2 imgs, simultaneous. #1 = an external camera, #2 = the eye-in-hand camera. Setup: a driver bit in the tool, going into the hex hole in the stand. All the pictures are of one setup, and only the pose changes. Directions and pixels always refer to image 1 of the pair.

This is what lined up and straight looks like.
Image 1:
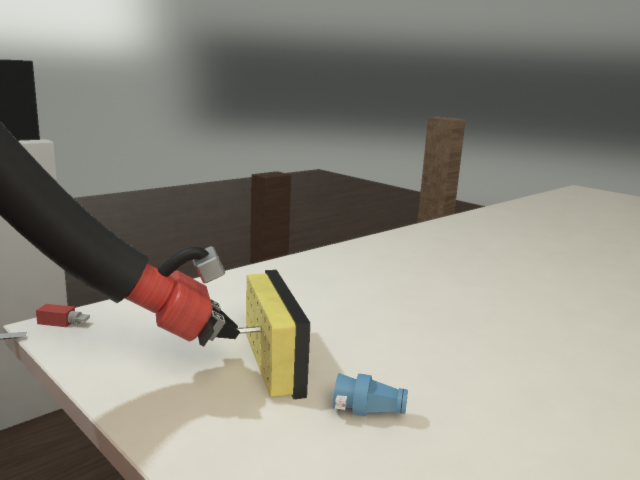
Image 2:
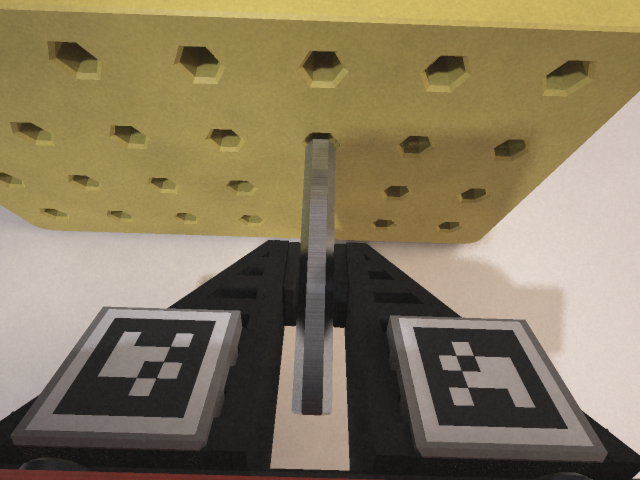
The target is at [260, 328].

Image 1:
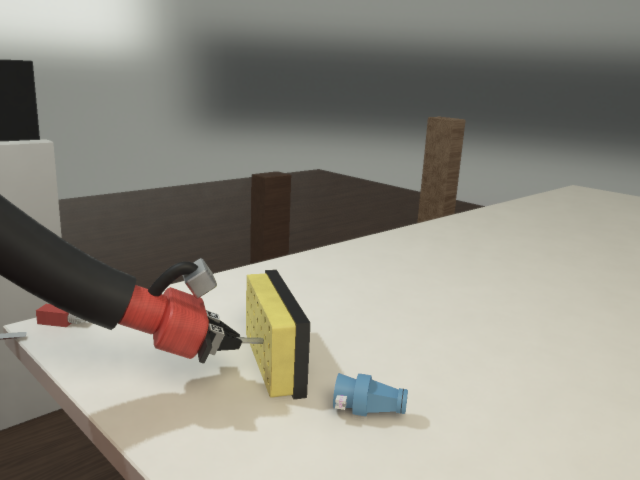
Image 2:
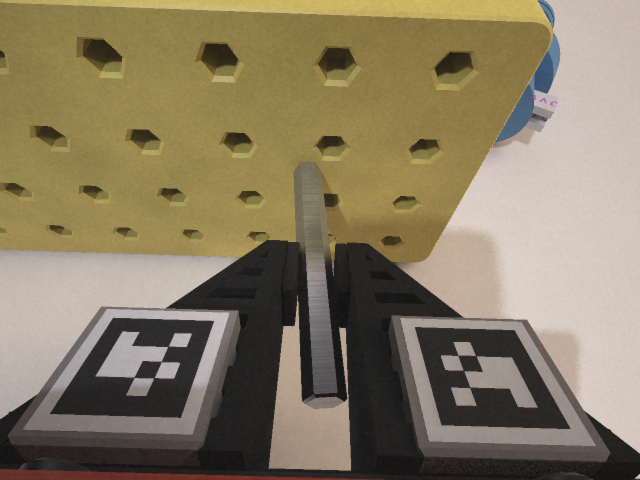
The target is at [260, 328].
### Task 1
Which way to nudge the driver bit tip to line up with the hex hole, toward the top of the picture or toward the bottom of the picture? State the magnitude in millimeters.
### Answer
up, 13.8 mm
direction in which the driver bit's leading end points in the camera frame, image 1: [0.91, 0.10, 0.41]

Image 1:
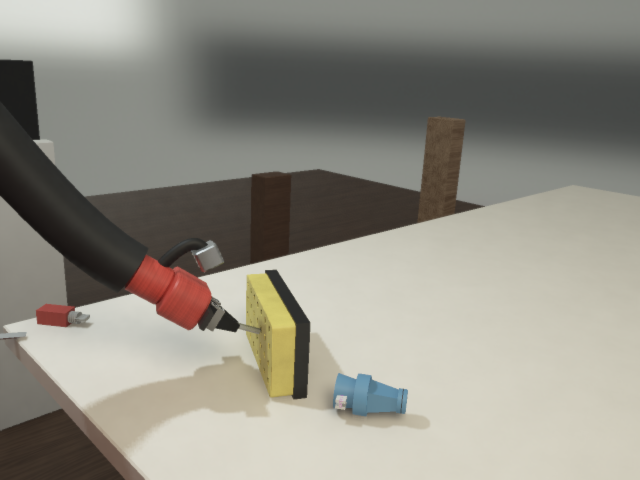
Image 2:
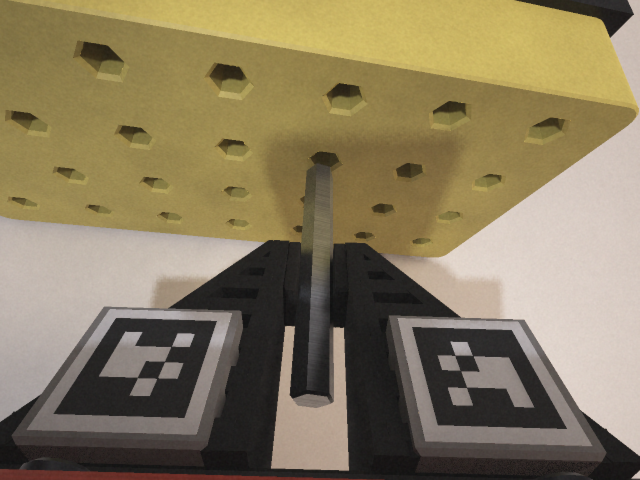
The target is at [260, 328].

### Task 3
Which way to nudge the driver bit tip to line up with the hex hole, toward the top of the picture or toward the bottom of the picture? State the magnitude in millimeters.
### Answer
up, 2.8 mm
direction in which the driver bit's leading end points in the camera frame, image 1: [0.90, 0.30, 0.32]

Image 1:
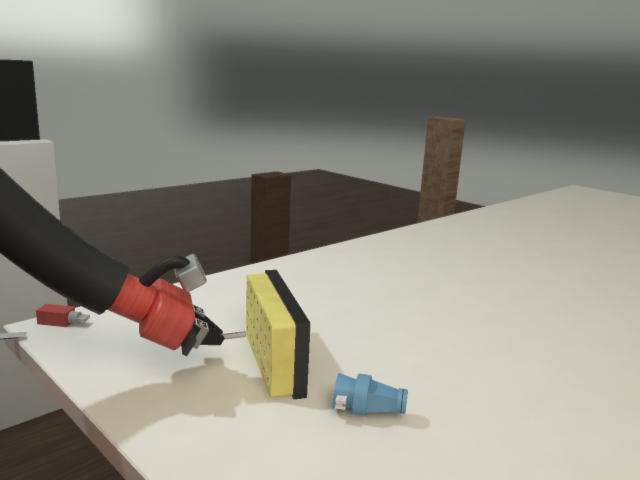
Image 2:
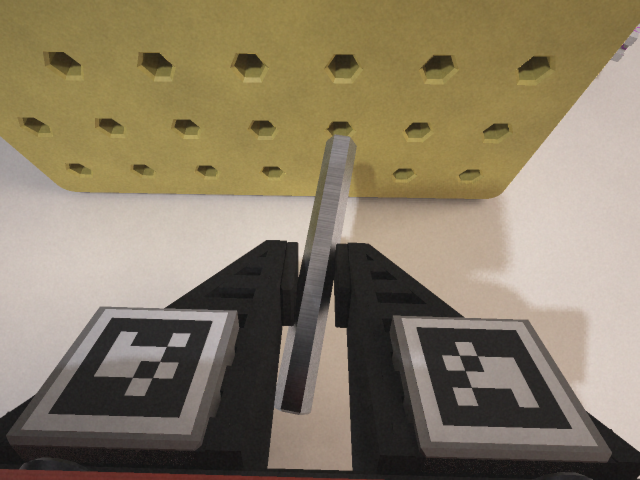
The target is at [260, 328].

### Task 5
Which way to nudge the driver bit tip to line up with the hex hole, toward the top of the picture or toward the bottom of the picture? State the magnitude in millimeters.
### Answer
up, 4.2 mm
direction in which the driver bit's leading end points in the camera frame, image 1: [0.99, -0.11, 0.11]

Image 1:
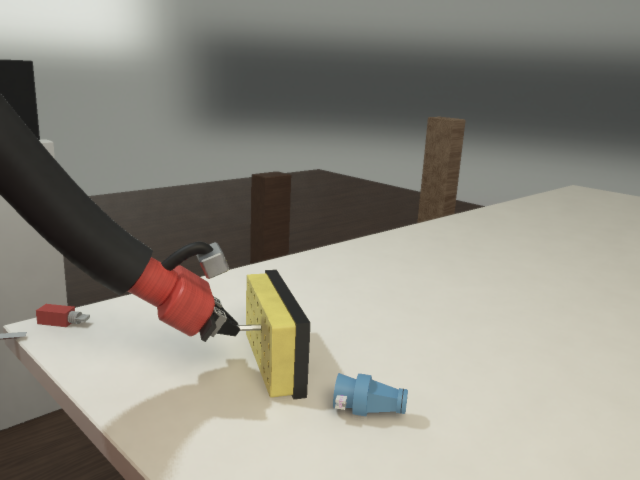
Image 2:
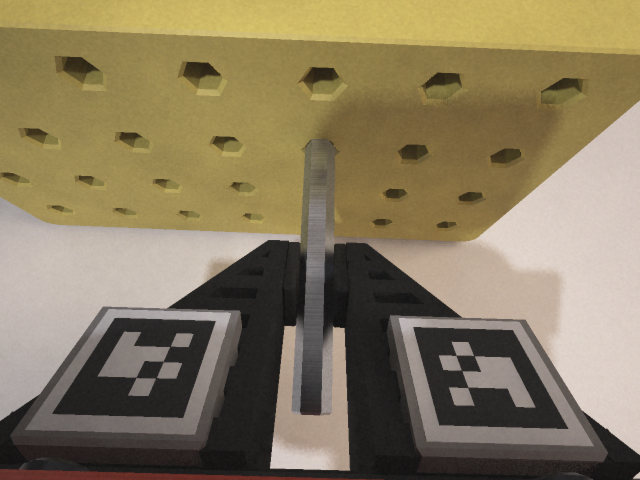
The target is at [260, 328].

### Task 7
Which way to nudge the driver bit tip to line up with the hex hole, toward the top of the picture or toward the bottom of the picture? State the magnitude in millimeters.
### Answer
down, 2.1 mm
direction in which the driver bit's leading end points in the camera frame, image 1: [0.95, 0.00, 0.31]

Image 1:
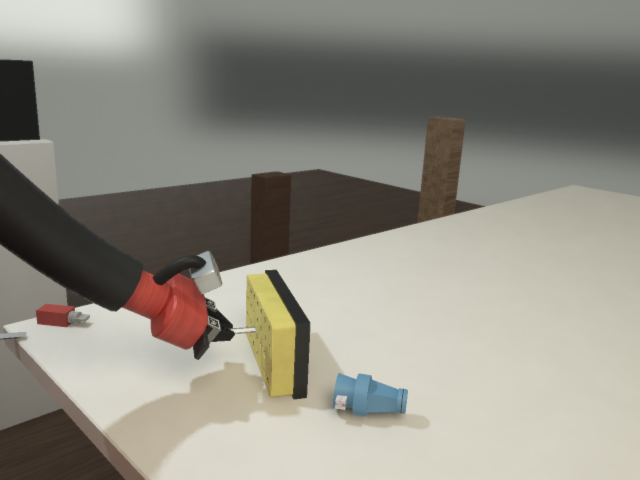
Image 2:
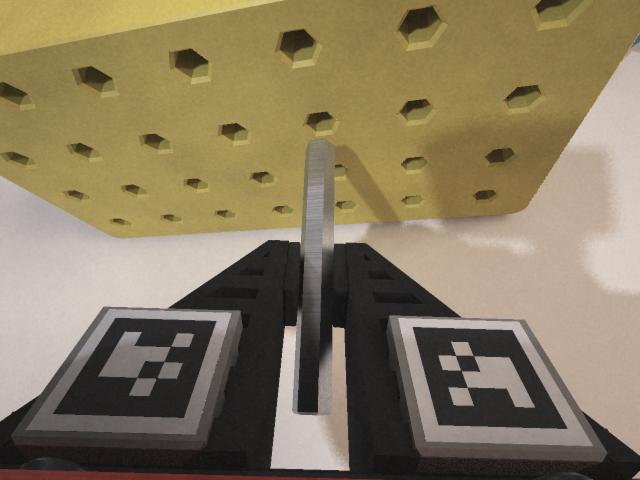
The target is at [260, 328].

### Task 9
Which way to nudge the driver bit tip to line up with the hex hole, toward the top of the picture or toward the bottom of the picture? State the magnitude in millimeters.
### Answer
0.0 mm
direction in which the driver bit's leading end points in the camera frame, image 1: [0.96, -0.04, 0.29]
